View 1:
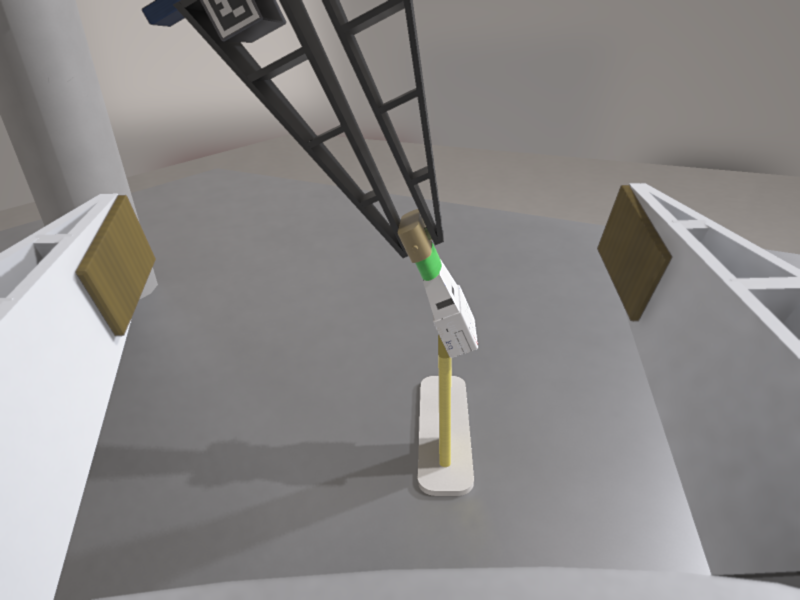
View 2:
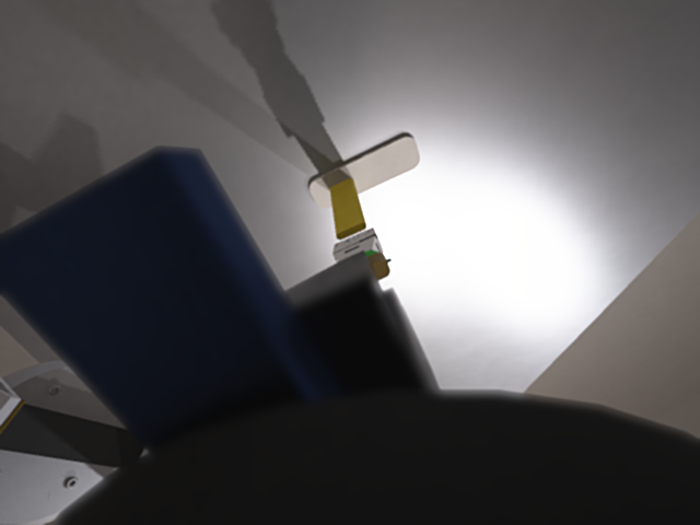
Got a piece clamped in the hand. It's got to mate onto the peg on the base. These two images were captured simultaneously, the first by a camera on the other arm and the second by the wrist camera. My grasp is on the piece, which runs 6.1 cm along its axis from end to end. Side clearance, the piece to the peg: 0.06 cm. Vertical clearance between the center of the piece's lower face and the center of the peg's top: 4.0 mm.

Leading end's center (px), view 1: [462, 337]
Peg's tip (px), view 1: [444, 345]
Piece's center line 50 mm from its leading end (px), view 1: [419, 244]
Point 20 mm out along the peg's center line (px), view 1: [444, 308]
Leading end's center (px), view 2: [357, 244]
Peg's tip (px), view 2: [351, 231]
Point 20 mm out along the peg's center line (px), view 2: [355, 250]
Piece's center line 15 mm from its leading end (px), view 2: [358, 250]
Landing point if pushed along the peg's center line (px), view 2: [356, 240]
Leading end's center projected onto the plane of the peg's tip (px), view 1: [462, 344]

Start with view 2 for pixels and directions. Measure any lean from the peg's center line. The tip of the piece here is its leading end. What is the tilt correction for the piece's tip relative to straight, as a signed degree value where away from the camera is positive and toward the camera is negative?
-22°

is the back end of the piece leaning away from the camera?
no

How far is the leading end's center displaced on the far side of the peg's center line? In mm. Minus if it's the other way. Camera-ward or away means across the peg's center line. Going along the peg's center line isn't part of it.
8.3

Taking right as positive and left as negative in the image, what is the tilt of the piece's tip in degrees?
2°

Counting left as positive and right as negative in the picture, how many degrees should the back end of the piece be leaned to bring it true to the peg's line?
-2°

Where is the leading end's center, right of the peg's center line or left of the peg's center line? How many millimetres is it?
Right, 2.1 mm

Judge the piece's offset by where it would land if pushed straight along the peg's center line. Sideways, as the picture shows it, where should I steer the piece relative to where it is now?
Further left
